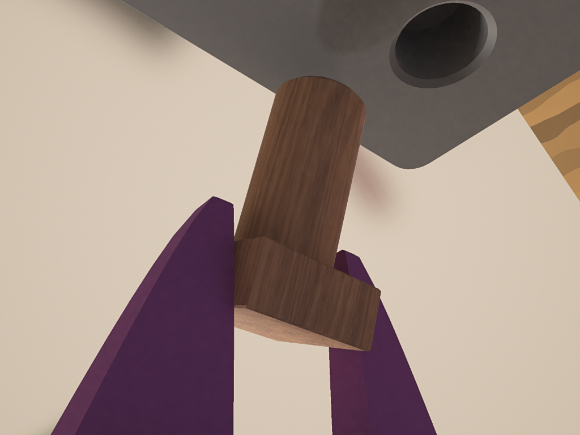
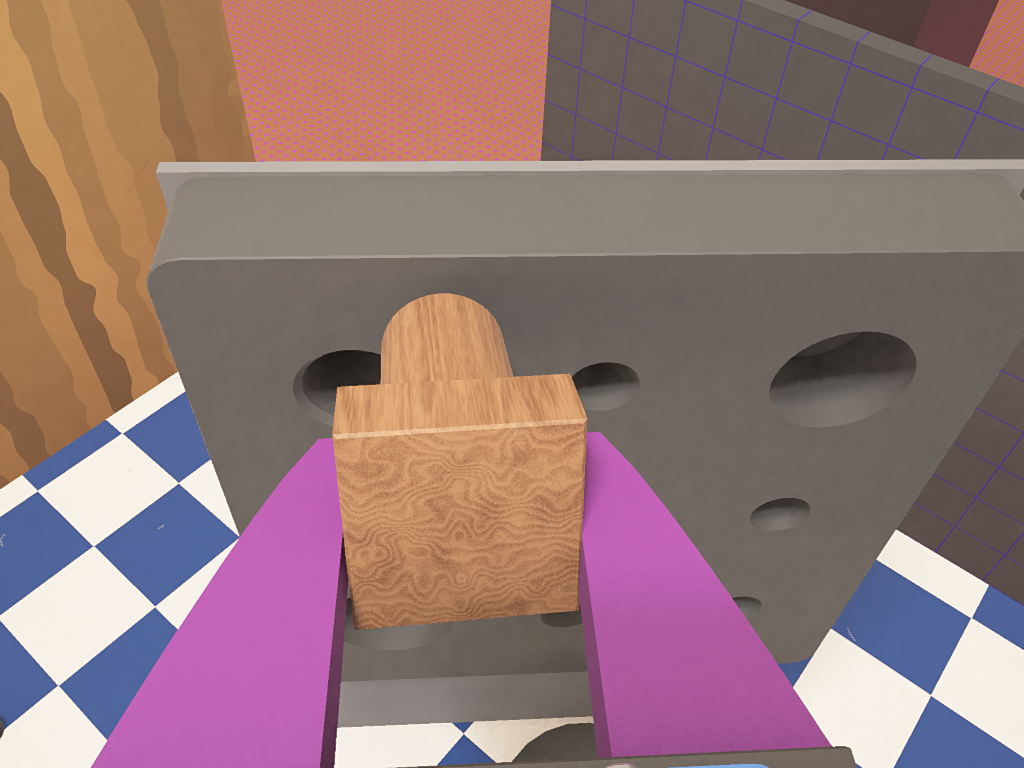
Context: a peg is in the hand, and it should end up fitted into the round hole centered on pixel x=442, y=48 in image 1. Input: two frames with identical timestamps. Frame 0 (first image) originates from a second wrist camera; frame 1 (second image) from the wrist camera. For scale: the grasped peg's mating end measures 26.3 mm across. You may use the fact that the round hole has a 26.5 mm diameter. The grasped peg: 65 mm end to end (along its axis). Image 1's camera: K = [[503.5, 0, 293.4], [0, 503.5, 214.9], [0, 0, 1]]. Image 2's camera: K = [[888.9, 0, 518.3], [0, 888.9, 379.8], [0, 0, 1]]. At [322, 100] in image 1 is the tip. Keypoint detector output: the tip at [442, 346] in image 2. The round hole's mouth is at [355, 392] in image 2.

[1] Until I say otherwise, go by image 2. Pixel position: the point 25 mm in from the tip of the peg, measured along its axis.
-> [449, 402]
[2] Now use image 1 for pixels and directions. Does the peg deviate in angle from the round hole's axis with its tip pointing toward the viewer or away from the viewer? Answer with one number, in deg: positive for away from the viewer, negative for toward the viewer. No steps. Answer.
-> -8
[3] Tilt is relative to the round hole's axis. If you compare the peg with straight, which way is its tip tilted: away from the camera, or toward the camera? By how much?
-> Toward the camera, 8 degrees
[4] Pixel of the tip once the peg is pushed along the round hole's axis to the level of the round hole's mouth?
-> [318, 71]
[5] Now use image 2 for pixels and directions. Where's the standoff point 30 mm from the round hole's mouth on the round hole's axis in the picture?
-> [347, 492]
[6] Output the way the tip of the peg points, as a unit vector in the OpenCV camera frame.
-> [-0.13, -0.46, 0.88]
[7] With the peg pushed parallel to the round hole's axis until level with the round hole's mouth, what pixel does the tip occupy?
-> [442, 307]
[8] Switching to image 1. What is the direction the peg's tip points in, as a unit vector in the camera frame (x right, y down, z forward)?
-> [0.23, -0.91, 0.33]
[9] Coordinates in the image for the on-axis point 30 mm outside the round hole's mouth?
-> [467, 124]
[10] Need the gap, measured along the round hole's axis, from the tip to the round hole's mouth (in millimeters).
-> 12.2 mm
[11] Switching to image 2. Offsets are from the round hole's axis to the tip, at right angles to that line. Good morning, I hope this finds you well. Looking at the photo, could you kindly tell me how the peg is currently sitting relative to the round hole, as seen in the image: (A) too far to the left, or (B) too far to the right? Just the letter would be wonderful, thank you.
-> B
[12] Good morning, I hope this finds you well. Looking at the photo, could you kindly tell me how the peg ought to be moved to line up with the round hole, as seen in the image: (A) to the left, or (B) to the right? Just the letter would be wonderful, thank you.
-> A
